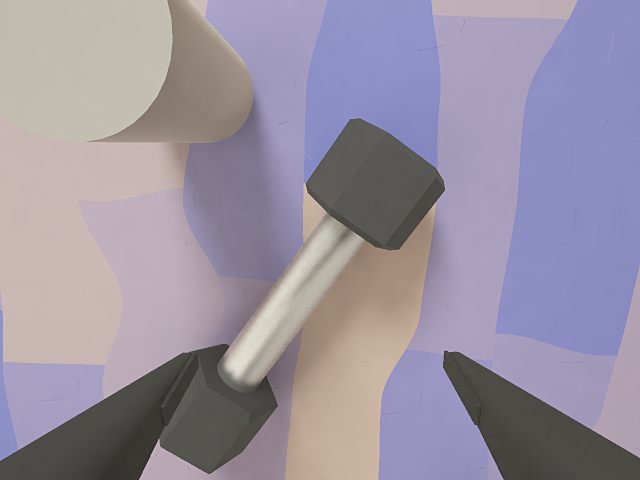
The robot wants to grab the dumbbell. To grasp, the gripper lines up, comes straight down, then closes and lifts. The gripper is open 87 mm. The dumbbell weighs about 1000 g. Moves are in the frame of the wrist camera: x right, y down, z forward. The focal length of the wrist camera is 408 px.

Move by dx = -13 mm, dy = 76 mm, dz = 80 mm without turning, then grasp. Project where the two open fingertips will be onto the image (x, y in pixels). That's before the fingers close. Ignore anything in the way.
(217, 455) and (375, 454)

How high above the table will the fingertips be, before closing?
24 mm

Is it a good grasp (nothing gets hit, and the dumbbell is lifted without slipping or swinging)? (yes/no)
no

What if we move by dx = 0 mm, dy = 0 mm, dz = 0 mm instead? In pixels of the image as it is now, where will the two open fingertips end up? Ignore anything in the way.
(198, 359) and (443, 358)

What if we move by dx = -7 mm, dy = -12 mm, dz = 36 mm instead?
(207, 309) and (404, 309)
